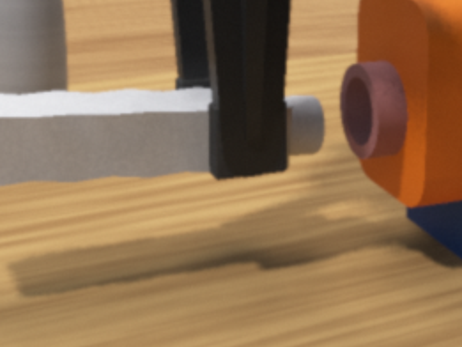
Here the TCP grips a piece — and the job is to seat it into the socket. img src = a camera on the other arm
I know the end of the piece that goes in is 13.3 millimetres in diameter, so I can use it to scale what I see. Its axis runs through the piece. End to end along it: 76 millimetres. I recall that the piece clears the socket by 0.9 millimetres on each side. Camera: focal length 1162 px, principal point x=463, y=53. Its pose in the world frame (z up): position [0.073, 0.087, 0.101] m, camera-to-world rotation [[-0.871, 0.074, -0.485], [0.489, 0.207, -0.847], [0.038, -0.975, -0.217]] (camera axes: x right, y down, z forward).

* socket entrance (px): x=358, y=111
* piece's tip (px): x=314, y=124
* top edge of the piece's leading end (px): x=313, y=96
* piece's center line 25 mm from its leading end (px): x=204, y=129
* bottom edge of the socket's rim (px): x=361, y=145
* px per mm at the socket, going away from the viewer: 1.8
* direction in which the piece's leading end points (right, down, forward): [0.87, -0.01, 0.49]
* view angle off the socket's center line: 67.2°
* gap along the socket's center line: 5.7 mm
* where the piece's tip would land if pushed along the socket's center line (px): x=338, y=122
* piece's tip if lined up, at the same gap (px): x=333, y=113
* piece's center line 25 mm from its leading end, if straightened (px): x=204, y=136

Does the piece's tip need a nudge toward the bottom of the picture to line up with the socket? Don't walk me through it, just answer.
no

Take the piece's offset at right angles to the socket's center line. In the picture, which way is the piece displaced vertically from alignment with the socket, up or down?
Down

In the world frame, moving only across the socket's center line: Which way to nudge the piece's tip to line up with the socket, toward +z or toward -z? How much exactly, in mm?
5.6 mm +z

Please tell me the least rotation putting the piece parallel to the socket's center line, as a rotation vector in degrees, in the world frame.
[0, 4, 0]

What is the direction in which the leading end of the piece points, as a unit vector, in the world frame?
[-1.00, 0.01, -0.06]

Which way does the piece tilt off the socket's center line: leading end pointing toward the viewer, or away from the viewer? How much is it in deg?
1.2° away

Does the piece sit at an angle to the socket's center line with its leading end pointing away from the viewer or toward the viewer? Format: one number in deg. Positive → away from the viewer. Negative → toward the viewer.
1.2

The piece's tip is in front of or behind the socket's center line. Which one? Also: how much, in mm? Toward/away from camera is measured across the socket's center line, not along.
12.5 mm behind

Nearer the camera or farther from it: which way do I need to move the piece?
Nearer the camera.

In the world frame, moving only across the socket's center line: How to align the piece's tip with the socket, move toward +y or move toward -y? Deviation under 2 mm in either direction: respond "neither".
+y
